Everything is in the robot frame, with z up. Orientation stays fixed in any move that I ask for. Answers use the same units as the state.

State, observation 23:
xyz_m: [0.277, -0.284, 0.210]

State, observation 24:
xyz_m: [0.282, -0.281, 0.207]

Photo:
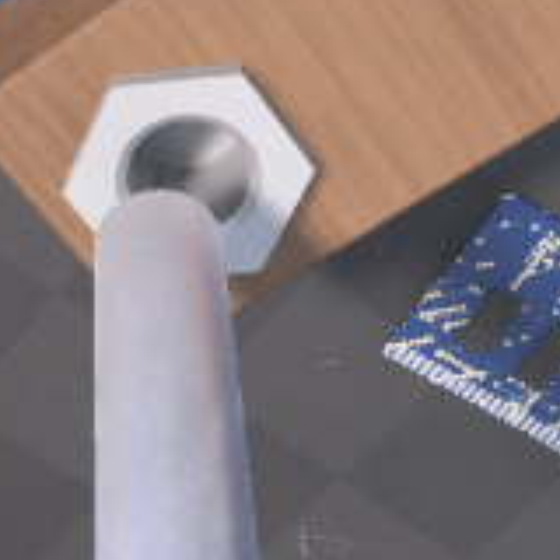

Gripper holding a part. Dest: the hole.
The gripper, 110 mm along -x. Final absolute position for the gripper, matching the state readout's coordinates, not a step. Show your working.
Now at [0.282, -0.281, 0.207]
Move by [-0.110, 0.000, 0.000]
x: 0.282 - 0.110 = 0.172
y: -0.281 + 0.000 = -0.281
z: 0.207 + 0.000 = 0.207
Answer: [0.172, -0.281, 0.207]
